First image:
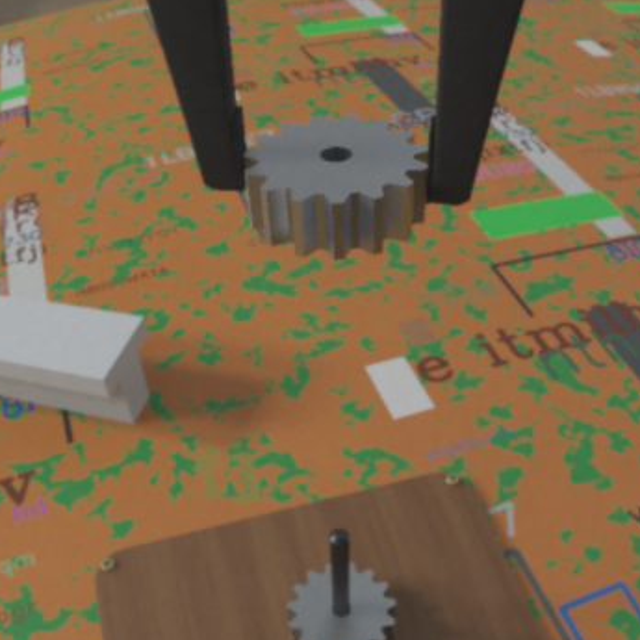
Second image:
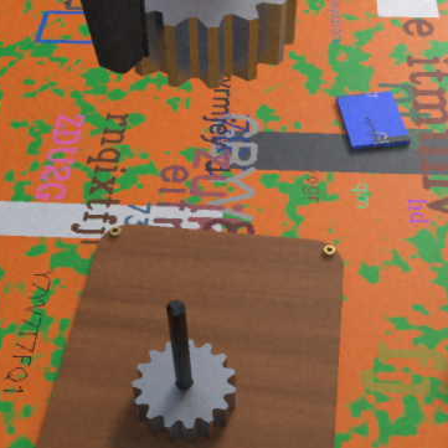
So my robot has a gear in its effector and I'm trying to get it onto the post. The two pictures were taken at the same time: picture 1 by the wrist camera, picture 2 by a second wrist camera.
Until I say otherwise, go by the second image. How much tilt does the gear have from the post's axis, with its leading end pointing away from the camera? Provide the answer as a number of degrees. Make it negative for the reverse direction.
-1

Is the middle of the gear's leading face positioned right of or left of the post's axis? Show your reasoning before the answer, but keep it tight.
Leading end at [202, 31], post at [175, 304]
Gap along the axis ≈ 86.0 mm
Pushed straight on, it lands at [215, 321]
Its miss has a component of 39.0 px right
Scale that way ≈ 3.83 px/mm
Offset = 39.0 / 3.83 = 10.2 mm
Answer: right

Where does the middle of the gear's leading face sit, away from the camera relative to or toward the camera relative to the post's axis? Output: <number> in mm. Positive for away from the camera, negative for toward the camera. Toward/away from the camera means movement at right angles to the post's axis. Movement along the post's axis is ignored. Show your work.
The second image: leading end at [202, 31], post at [175, 304]
The first image: leading end at [337, 207], post at [339, 534]
Let g be the gap along the axis, d the offset away from the second image's camera, and s the offset to the right in the second image
s ≈ 10.2 mm
In the second image it looks 46.2 mm out along the axis: 0.6 g + 0.8 d - 0.03 s = 46.2
In the first image it looks 57.3 mm out along the axis: 0.55 g - 0.39 d + 0.74 s = 57.3
Solving: g = 86.0 mm, d = -6.3 mm
Answer: -6.3

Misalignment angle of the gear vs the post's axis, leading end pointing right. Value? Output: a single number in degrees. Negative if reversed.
-1
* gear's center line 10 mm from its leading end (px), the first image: [336, 159]
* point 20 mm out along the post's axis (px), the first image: [338, 485]
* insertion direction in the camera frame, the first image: [-0.02, 0.61, 0.79]
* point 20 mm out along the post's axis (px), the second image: [169, 255]
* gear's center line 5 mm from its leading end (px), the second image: [202, 5]
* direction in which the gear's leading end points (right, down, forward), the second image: [0.00, 0.61, 0.79]
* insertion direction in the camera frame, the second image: [0.01, 0.60, 0.80]
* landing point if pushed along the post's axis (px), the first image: [341, 494]

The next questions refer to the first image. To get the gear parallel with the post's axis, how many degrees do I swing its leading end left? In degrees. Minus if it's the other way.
1
